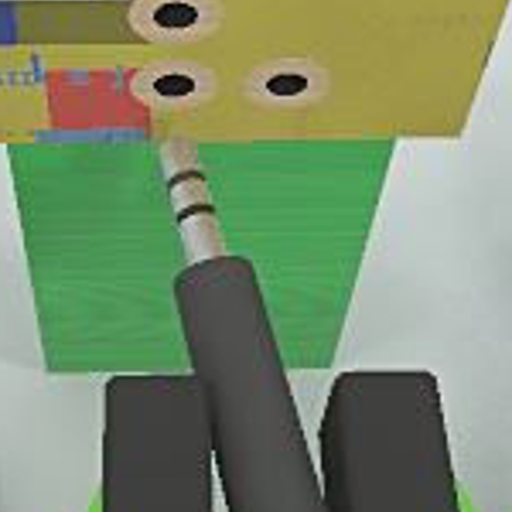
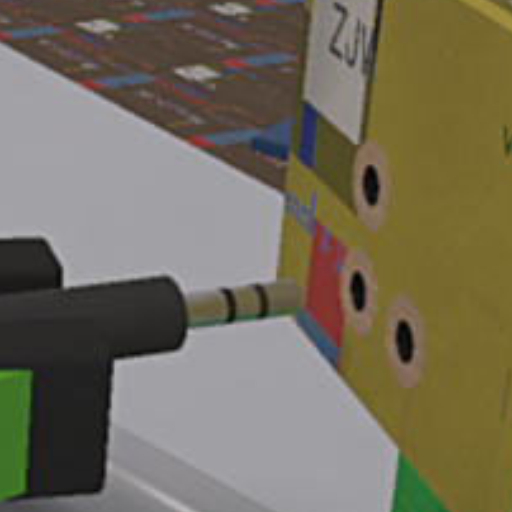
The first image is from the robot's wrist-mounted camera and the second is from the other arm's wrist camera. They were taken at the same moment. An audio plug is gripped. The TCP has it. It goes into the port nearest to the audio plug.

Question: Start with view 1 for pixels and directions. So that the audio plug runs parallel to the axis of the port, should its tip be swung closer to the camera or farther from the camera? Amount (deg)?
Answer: Closer, 1°
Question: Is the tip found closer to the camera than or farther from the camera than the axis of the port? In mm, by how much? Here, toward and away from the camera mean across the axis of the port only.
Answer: 0 mm
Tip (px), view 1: (175, 142)
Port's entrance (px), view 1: (174, 85)
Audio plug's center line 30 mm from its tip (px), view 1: (264, 465)
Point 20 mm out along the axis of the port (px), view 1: (179, 277)
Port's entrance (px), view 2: (358, 291)
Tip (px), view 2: (296, 296)
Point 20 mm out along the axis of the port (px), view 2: (160, 300)
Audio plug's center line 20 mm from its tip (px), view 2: (112, 321)
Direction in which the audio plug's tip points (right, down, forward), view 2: [0.92, -0.08, 0.37]
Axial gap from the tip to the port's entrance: 6 mm
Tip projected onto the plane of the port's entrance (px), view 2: (358, 293)
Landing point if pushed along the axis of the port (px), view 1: (174, 86)
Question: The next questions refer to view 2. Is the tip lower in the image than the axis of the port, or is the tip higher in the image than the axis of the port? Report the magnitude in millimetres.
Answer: 0 mm
